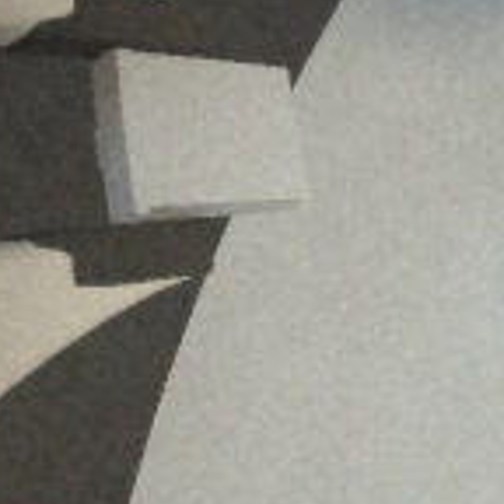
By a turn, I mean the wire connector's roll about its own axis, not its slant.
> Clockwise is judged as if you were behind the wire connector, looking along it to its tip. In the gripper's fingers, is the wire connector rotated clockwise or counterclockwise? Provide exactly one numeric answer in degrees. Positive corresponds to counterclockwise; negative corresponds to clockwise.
14
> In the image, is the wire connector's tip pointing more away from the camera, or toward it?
away
